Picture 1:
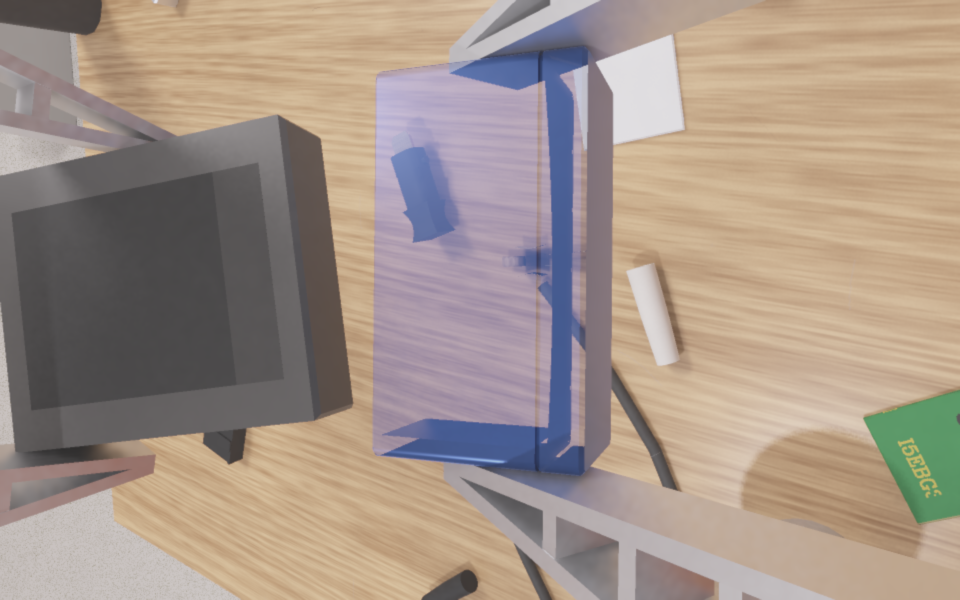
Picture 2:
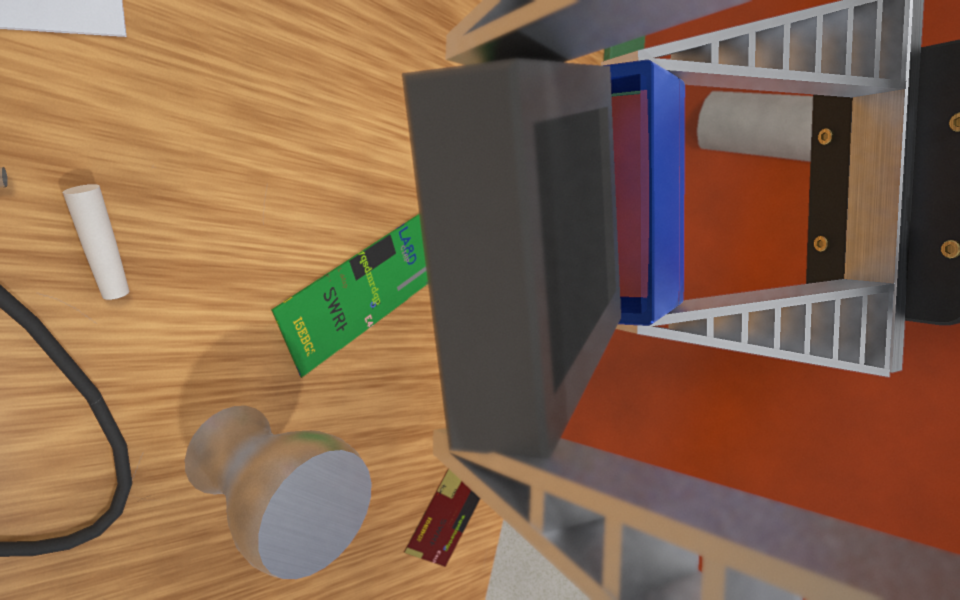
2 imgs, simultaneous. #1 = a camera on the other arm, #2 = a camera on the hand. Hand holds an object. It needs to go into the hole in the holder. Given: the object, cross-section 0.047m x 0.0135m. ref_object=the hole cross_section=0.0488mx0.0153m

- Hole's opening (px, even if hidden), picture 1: (406, 266)
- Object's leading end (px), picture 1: (321, 267)
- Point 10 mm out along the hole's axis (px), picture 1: (349, 267)
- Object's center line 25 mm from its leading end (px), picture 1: (186, 289)
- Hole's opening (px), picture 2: (604, 198)
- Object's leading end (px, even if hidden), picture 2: (581, 199)
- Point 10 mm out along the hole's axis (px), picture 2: (589, 199)
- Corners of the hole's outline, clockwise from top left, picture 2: (568, 82), (640, 73), (641, 313), (572, 310)
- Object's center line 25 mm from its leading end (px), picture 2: (547, 225)
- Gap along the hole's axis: 15.1 mm
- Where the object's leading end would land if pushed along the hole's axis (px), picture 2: (605, 198)
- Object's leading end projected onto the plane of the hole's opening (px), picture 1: (405, 266)

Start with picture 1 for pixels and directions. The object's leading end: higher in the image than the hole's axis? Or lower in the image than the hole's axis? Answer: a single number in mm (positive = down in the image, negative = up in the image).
0.0

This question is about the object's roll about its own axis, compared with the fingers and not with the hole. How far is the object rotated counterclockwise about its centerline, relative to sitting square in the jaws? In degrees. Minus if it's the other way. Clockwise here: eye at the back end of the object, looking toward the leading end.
2

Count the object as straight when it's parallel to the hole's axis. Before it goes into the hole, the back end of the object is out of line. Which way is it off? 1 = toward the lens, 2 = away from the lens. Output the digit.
1

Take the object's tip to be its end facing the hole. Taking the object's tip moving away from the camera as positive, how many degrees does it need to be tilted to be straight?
-8°

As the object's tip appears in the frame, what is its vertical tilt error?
Tip tilted up

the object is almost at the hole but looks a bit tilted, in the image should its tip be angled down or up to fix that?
its tip should be angled down.
